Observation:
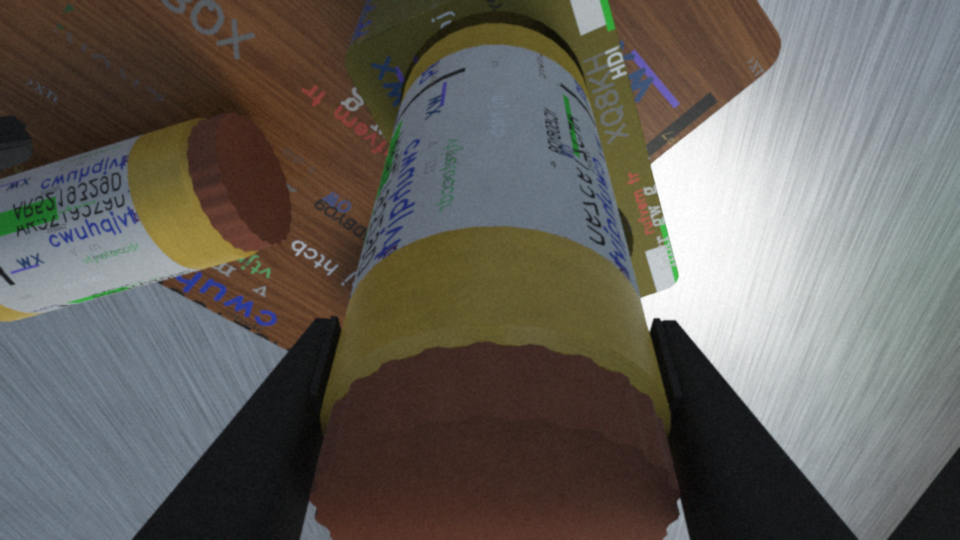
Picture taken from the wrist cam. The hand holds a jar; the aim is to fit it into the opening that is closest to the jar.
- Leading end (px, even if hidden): [495, 115]
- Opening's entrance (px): [494, 110]
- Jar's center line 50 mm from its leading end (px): [494, 206]
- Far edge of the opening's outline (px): [509, 189]
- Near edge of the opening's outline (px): [475, 13]
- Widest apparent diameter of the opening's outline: 188 px
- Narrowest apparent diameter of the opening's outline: 177 px
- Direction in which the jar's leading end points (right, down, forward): [0.02, -0.68, 0.74]
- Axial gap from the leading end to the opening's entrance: 4.3 mm
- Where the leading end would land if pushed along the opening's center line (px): [493, 110]
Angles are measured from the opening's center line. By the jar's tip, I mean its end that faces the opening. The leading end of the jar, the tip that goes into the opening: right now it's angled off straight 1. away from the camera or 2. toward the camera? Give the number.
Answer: 2
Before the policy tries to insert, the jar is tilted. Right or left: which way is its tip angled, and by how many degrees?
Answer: Right, 5.2 degrees
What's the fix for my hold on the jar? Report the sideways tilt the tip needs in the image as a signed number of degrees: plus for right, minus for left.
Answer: -5.2°
